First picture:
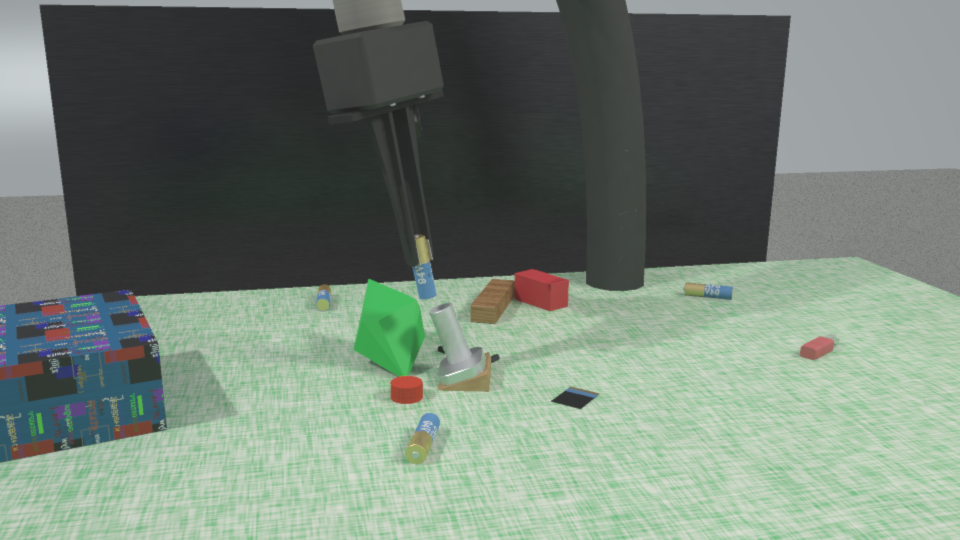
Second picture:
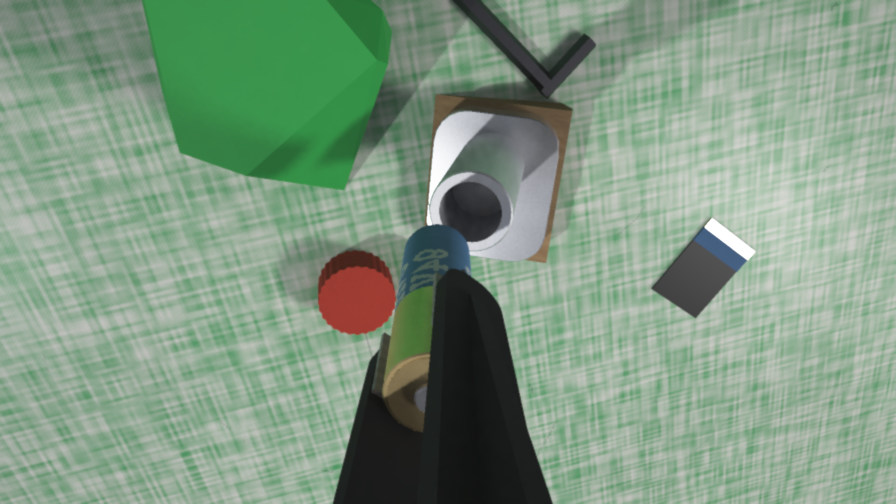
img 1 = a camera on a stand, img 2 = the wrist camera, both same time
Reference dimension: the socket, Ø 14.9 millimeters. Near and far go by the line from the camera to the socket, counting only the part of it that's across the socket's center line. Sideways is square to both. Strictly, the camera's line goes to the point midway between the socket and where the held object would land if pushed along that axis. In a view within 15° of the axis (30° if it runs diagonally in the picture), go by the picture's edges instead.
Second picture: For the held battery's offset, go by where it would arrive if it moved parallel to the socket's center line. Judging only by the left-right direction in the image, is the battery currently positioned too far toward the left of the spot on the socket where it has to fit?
Yes

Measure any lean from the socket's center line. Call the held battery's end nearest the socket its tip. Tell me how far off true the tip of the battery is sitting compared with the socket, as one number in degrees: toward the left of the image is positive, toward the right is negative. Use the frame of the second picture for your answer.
9.9°

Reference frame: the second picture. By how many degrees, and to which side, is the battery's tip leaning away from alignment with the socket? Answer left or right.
9.9 degrees, left

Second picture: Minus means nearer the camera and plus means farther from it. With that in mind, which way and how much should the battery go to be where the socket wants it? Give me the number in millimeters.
-7.1 mm
